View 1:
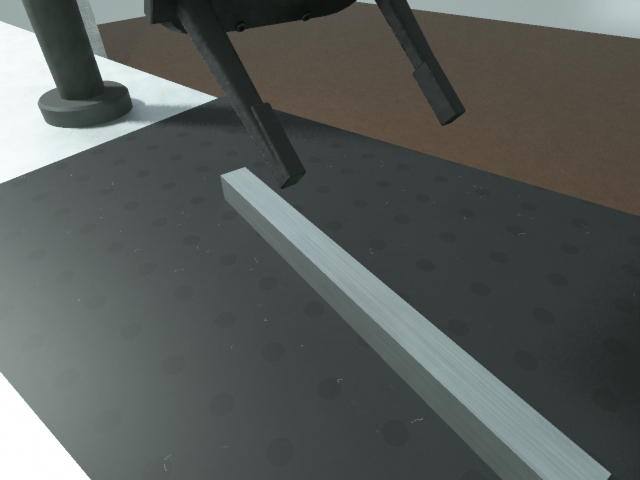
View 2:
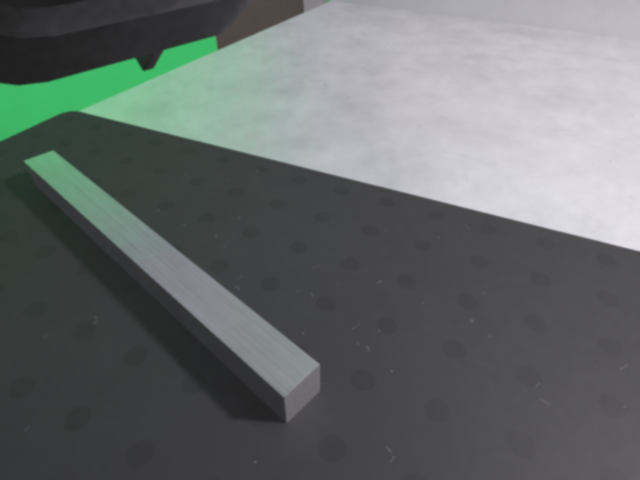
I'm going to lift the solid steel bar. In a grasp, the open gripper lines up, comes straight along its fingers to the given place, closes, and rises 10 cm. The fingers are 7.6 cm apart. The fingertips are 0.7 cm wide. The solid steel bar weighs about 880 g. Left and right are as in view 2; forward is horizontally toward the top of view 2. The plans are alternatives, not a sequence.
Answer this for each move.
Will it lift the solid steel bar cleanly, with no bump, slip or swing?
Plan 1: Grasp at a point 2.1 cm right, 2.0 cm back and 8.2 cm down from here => Yes
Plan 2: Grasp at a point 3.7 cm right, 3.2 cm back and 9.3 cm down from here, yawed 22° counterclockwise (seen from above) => No
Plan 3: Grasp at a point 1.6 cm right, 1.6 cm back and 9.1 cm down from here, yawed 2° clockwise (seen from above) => Yes
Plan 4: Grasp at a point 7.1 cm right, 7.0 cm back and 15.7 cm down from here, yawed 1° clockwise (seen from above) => No
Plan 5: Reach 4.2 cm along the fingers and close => No
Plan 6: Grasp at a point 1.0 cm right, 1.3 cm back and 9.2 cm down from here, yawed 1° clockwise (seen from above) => Yes
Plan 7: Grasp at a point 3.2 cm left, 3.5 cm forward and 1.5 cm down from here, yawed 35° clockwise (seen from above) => No
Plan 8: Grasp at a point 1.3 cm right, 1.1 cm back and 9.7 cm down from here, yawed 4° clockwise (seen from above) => Yes
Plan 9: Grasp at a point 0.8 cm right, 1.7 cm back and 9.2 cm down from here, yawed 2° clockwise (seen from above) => Yes
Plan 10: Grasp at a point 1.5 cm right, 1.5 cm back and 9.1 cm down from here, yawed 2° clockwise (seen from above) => Yes
